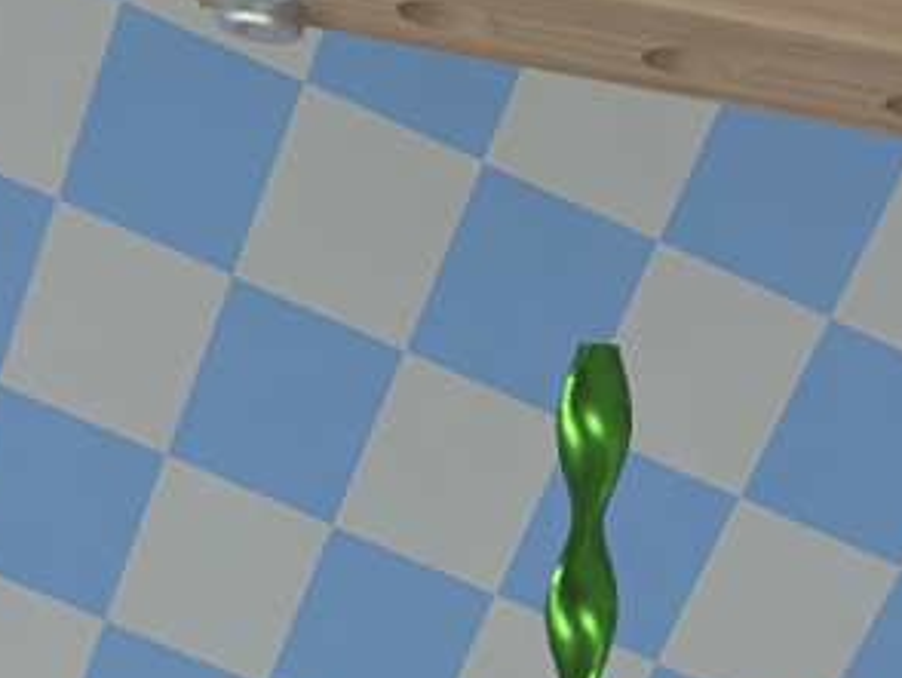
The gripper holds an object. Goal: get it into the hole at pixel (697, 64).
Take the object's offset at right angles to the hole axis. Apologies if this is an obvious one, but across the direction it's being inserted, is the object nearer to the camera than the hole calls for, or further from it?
further
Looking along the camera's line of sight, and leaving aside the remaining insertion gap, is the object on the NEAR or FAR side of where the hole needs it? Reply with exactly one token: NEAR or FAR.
FAR
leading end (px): (599, 345)
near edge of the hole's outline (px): (702, 49)
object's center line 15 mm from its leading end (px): (586, 544)
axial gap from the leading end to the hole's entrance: 17.7 mm
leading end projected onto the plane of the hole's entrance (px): (658, 91)
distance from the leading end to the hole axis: 9.1 mm
